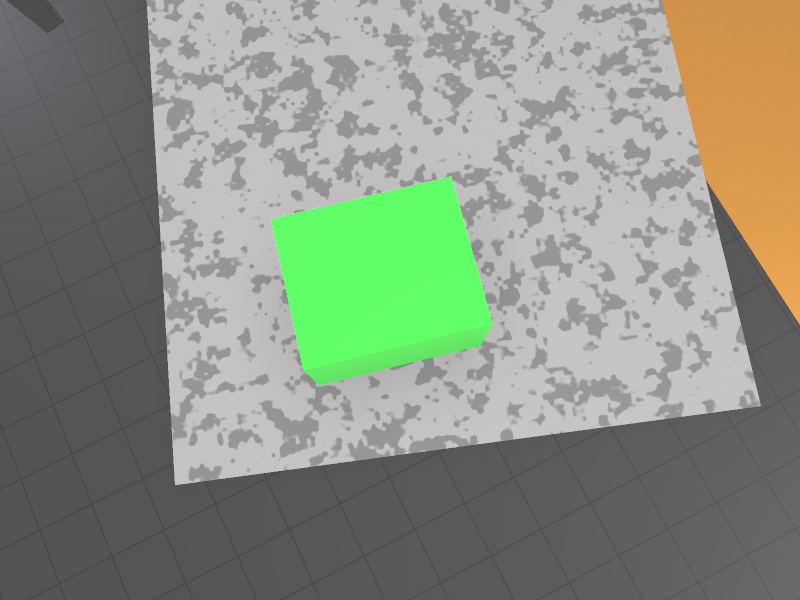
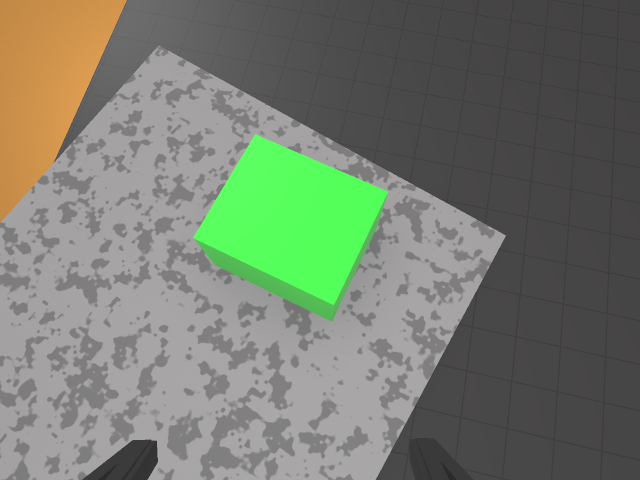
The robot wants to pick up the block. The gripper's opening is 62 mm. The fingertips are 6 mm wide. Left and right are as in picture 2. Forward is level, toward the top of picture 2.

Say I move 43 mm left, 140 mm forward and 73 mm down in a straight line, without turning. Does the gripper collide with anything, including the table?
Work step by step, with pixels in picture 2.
Path of the gripper's tip: [283, 450] to [213, 120]
Height above the table: 142 mm to 69 mm
Nothing is in the way.
Answer: No
